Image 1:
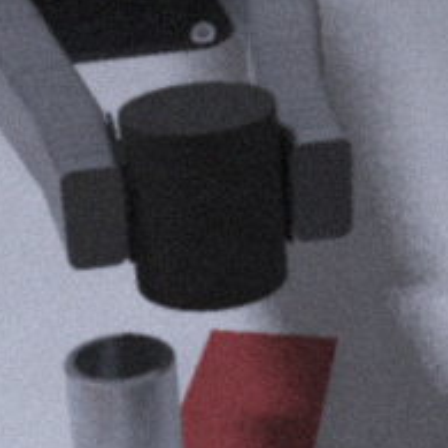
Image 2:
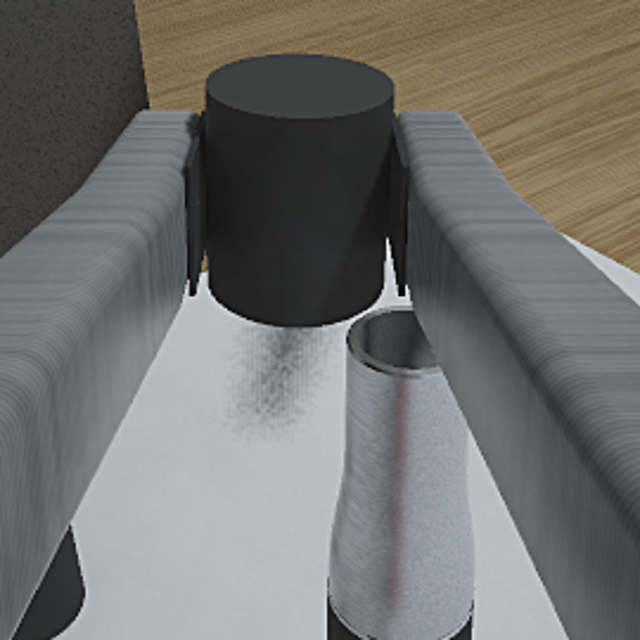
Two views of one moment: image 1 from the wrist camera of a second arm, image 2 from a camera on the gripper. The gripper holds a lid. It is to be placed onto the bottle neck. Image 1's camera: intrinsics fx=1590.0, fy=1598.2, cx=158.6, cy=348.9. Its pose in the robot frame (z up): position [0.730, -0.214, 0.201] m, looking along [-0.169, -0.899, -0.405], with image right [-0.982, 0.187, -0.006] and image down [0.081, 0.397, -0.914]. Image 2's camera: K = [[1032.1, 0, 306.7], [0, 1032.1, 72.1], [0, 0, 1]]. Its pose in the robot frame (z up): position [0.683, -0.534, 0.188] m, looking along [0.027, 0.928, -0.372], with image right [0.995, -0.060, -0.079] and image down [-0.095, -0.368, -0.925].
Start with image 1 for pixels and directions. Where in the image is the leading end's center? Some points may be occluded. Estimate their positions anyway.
[212, 279]
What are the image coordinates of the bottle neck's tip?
[119, 357]
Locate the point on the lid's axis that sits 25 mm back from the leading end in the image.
[196, 114]
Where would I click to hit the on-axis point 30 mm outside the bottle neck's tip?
[99, 164]
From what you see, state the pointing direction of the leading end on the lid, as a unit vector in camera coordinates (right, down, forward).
[0.10, 0.88, 0.46]
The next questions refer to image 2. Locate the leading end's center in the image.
[295, 279]
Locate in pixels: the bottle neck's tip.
[410, 338]
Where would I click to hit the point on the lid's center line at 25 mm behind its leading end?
[300, 91]
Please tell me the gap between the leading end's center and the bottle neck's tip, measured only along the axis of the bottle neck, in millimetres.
10 mm
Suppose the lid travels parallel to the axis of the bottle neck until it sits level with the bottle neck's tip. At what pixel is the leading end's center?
[296, 346]
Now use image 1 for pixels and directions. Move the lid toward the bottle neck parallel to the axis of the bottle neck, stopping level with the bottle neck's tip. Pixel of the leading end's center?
[216, 338]
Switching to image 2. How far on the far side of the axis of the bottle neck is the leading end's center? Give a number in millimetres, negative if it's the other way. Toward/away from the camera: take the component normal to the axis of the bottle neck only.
-3
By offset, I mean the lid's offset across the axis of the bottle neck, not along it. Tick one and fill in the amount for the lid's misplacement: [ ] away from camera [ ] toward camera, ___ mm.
Toward camera, 3 mm
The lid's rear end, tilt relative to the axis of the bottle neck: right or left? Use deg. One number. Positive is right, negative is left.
1
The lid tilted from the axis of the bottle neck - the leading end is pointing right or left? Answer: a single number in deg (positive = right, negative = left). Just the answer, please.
-1
